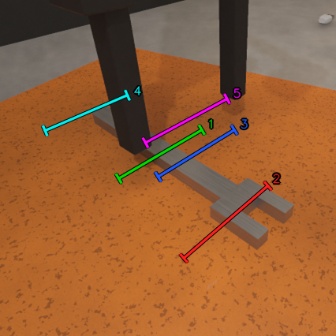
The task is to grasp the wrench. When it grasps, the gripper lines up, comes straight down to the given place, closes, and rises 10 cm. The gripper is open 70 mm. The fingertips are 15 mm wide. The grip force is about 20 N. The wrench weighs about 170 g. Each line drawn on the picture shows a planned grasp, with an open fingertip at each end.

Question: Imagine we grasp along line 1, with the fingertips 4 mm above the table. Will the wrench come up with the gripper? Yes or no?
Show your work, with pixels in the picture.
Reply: Open fingertips: (118, 178) and (201, 129)
Way in: clear.
The fingers overlap it by 4 mm from their tips.
Width at the pads: 14 mm
Once gripped, the pads press on it head-on.
Weight: about 170 g
Center of mass: (177, 163), 16 mm horizontally from the middle of where it's gripped
The pads can hold that.
Answer: Yes
